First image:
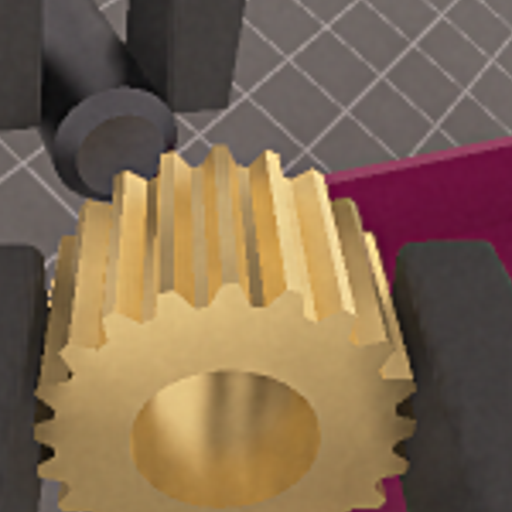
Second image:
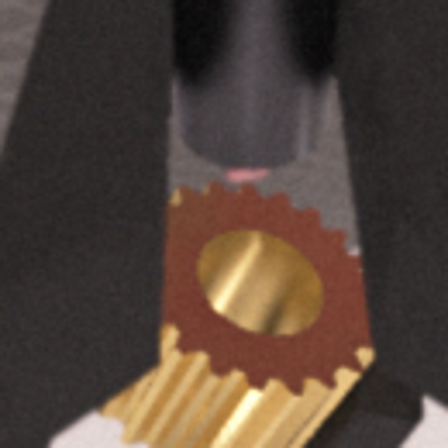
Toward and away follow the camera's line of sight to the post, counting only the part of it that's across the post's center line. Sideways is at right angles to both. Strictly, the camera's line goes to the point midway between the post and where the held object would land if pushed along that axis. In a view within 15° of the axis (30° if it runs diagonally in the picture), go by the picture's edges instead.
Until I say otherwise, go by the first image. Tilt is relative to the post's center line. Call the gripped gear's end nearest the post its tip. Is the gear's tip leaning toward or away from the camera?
It's leaning away from the camera.

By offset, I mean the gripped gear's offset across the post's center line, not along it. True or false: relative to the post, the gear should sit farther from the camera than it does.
False

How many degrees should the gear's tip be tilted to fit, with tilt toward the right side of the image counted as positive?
-16°

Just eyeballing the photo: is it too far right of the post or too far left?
It's too far right.

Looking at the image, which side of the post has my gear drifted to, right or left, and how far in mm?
Right, 1.3 mm
